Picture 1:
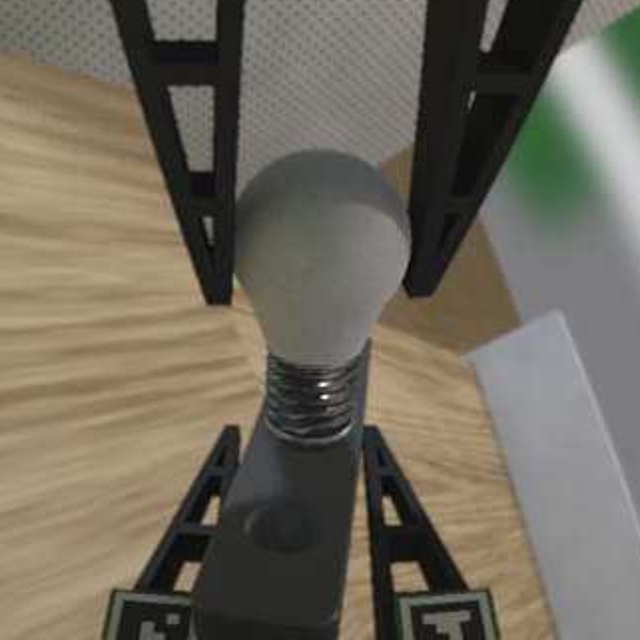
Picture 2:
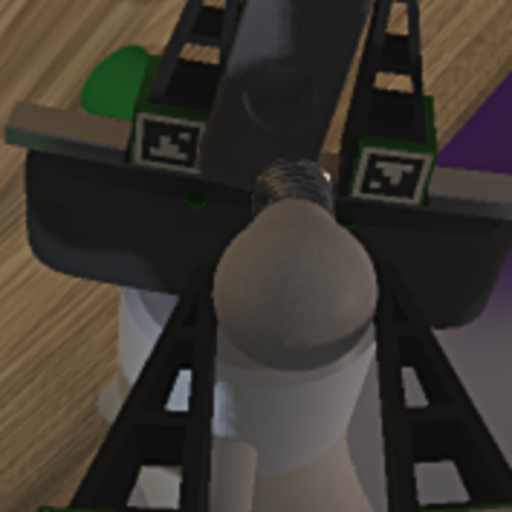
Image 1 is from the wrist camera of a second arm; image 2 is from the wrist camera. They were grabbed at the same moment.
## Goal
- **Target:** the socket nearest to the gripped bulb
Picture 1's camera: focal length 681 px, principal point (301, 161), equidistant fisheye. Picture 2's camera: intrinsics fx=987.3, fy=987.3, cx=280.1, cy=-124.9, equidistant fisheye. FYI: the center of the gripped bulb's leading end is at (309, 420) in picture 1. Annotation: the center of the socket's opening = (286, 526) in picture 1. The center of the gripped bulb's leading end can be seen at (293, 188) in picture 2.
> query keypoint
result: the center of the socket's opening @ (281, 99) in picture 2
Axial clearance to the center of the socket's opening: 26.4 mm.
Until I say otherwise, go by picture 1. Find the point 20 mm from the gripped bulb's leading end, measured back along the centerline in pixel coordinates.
(316, 303)
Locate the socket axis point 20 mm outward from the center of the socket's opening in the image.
(289, 436)
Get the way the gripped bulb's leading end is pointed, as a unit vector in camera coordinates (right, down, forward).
[-0.04, 0.97, 0.23]
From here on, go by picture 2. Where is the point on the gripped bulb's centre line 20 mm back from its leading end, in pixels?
(294, 255)
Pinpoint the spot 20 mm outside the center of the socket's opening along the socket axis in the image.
(281, 146)
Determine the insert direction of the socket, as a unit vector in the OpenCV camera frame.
[0.00, -0.22, 0.98]
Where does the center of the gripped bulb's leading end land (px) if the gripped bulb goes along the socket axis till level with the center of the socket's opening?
(292, 121)
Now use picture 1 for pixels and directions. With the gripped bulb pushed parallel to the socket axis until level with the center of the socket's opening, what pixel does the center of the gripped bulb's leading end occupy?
(303, 543)
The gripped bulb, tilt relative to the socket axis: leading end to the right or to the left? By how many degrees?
0 degrees
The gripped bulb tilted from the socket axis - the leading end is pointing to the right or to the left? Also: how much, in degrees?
0 degrees
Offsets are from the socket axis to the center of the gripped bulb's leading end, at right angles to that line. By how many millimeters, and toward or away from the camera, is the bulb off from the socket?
4.6 mm toward the camera.
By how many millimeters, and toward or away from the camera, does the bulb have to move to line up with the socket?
4.6 mm away from the camera.
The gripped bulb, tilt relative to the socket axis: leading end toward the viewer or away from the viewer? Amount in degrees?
2 degrees away
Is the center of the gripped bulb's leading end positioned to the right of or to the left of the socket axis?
right
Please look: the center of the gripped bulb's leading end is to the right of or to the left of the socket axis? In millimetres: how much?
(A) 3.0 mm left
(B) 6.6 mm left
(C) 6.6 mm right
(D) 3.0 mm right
D
